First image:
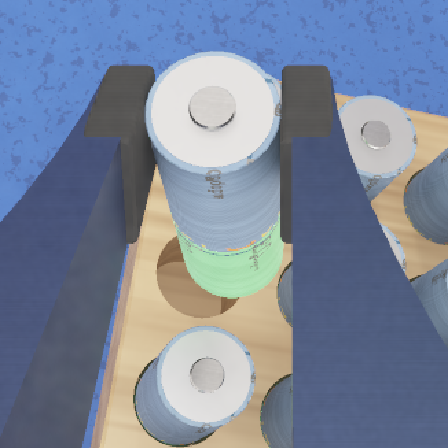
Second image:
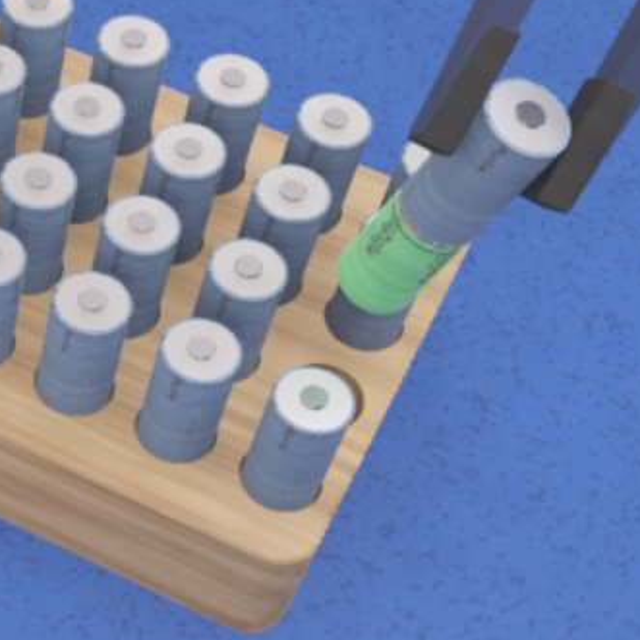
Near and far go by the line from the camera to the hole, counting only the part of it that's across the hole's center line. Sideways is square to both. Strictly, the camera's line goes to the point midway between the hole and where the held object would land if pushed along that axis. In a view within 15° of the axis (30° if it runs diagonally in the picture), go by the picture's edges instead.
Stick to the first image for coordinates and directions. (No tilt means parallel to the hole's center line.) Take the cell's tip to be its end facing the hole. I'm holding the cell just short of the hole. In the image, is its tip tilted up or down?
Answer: Down
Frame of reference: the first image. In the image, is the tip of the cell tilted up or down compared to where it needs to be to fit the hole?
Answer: down
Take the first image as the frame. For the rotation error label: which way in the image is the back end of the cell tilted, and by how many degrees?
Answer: Left, 14°
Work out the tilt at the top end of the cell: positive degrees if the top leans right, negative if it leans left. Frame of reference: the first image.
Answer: -14°
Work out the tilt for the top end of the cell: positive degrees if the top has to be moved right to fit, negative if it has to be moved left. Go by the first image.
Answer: +14°
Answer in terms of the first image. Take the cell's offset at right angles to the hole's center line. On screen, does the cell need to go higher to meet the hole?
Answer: Yes
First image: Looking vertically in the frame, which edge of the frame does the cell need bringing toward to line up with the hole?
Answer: The top edge
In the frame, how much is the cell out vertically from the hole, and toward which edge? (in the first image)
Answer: 5 mm, toward the bottom edge
